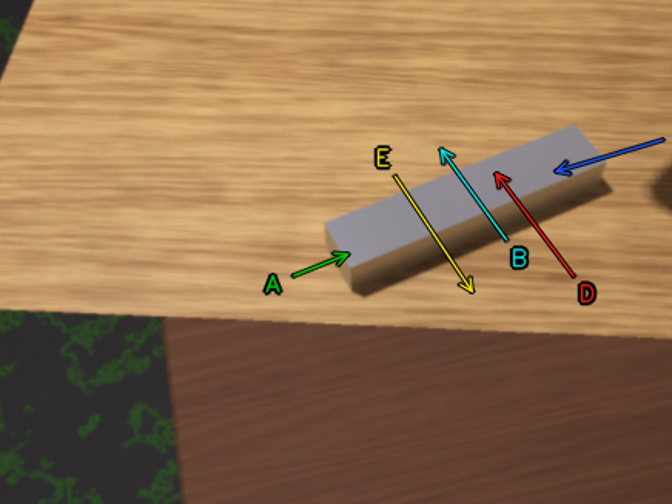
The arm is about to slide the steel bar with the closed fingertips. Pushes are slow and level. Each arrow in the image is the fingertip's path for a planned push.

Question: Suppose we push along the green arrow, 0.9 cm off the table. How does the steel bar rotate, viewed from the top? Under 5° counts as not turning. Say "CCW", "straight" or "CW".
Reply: straight
